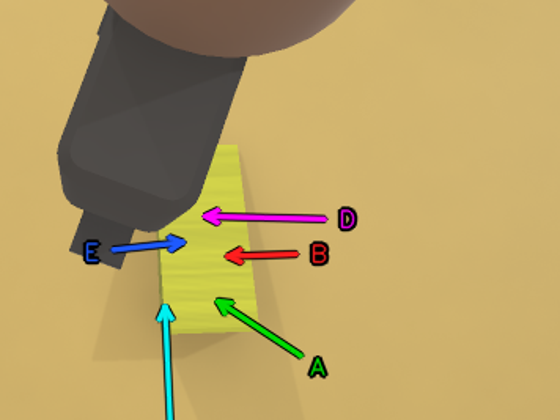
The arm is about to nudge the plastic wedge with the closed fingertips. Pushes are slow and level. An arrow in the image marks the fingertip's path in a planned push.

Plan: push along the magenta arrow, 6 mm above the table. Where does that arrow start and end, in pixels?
From (324, 219) to (205, 216)

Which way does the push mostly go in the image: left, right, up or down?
left

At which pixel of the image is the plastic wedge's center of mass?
(203, 260)

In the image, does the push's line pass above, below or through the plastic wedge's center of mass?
Above it

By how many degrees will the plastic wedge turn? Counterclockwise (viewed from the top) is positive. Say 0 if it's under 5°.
32
